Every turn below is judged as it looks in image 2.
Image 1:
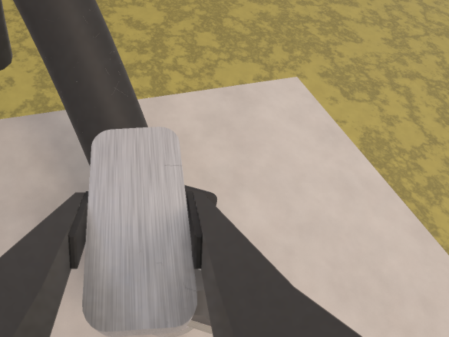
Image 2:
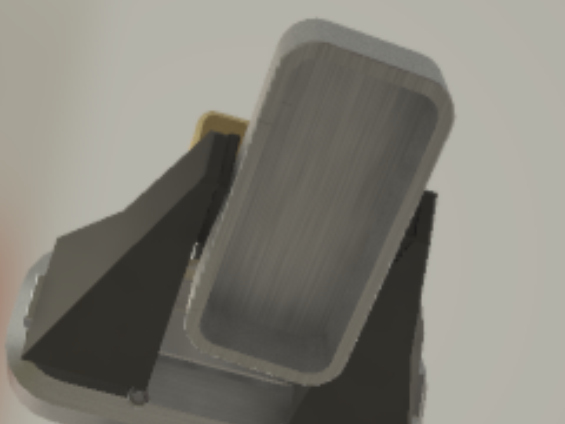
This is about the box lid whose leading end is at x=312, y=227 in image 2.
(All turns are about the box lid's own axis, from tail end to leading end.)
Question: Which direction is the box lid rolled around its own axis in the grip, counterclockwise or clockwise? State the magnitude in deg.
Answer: 3° clockwise
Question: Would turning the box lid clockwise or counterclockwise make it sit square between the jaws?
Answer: Counterclockwise
